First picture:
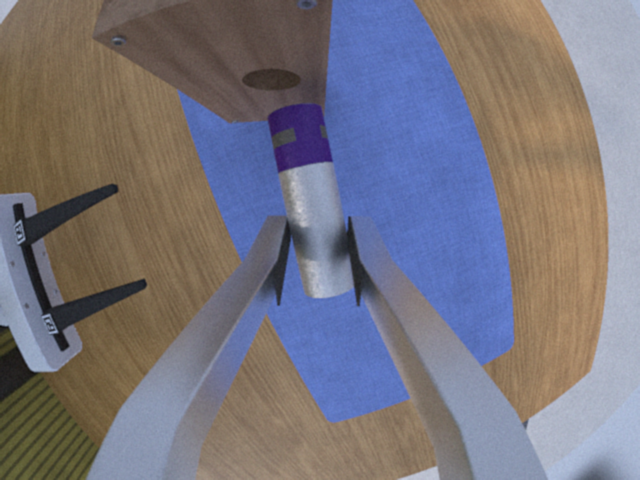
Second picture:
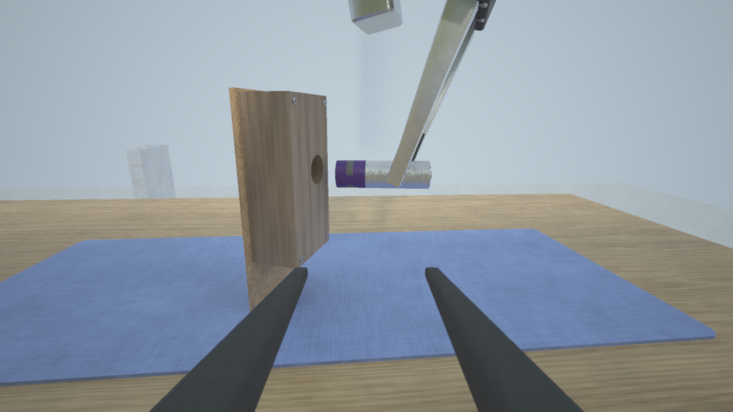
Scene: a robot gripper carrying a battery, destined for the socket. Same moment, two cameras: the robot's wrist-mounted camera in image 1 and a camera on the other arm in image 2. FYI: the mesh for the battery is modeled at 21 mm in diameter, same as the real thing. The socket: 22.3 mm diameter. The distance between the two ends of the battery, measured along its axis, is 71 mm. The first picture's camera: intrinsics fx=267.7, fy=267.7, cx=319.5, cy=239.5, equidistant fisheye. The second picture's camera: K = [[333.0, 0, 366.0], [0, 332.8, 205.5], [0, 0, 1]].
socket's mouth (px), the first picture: [271, 80]
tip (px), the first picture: [294, 112]
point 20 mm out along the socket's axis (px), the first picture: [269, 130]
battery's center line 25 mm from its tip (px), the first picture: [307, 174]
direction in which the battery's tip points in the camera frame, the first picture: [-0.20, -0.96, -0.18]
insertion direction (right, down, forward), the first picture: [0.01, -0.98, -0.20]
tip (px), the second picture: [336, 173]
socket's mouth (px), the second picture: [317, 169]
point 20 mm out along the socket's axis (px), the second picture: [342, 171]
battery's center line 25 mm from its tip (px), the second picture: [369, 174]
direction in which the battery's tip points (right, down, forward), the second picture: [-1.00, -0.02, 0.07]
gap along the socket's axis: 12.3 mm
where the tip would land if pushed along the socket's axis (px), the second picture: [322, 172]
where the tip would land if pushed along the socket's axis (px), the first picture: [295, 83]
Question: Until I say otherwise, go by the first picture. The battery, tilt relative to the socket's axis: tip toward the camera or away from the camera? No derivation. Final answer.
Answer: away
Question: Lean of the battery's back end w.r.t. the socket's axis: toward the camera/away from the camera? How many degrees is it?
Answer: toward, 2°
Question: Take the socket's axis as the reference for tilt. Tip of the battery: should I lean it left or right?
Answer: Right.
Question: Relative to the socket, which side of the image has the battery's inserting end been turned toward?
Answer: Left
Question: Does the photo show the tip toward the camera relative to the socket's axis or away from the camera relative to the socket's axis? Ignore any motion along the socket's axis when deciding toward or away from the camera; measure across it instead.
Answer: away
